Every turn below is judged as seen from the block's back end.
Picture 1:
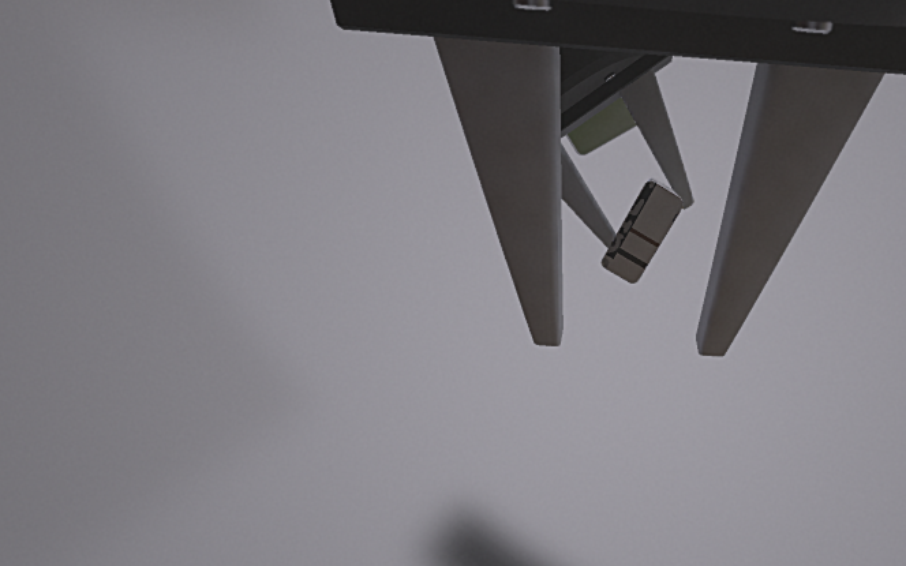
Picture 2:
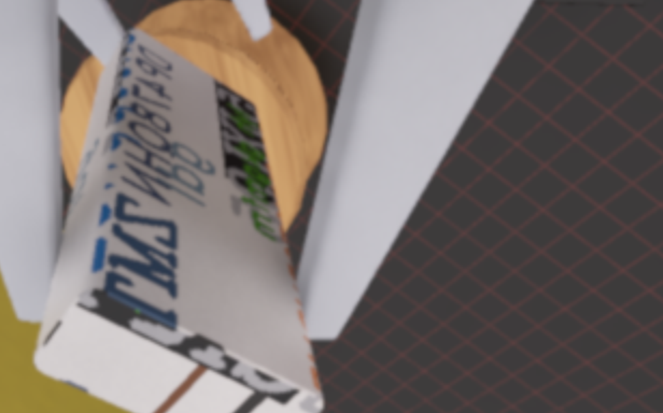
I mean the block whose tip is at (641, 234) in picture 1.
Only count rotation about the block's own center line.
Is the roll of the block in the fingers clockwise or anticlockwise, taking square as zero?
Clockwise

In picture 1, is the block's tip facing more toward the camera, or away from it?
Toward
